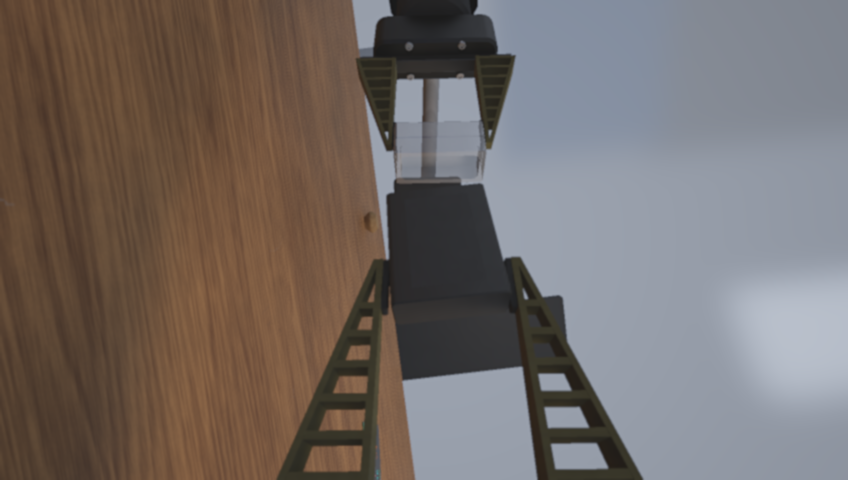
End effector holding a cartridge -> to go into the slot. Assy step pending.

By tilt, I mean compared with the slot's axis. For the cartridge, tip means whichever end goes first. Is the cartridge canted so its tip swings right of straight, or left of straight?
Left
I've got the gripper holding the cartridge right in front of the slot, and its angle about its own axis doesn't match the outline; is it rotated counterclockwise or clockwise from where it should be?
It's rotated 2° counterclockwise from where it should be.
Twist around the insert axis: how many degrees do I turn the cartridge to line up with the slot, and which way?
2°, clockwise
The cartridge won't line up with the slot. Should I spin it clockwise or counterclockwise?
Spin it 2° clockwise.
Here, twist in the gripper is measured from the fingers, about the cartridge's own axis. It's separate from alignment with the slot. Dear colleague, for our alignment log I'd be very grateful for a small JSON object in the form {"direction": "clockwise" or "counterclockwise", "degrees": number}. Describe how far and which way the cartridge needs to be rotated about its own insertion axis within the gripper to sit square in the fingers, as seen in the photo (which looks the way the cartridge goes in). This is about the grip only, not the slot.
{"direction": "clockwise", "degrees": 3}
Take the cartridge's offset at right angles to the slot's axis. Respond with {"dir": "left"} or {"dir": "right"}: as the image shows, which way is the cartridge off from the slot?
{"dir": "left"}
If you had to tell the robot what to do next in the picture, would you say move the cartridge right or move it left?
I'd say move it right.
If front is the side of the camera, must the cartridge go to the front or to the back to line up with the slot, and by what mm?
To the back, 28.8 mm.
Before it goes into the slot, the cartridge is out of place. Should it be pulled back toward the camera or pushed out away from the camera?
Pushed out
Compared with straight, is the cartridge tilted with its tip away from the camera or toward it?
It's tilted with its tip away from the camera.
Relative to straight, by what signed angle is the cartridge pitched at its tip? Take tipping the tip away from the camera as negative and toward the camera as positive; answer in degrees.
-4°
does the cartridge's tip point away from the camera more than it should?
yes
